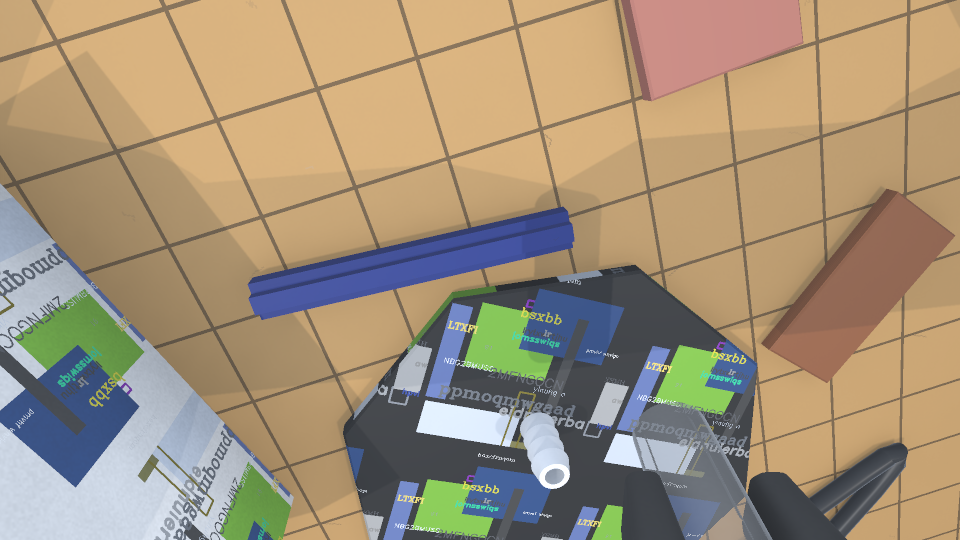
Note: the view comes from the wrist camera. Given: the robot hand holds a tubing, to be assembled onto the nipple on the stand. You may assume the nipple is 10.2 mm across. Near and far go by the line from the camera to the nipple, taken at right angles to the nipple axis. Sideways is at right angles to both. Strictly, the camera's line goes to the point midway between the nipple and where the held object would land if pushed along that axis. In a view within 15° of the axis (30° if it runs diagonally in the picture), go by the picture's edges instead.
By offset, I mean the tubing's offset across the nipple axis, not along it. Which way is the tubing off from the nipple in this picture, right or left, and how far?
Right, 29 mm

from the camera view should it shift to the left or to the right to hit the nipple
to the left

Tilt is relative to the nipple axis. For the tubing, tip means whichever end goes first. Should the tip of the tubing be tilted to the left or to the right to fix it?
The tip should be tilted to the left.

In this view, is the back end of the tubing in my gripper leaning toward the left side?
Yes

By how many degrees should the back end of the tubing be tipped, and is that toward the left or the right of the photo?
9°, toward the right.

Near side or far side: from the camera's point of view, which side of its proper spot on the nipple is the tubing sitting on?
Near side

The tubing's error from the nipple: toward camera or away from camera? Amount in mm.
Toward camera, 14 mm.

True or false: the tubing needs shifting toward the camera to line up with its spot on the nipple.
False
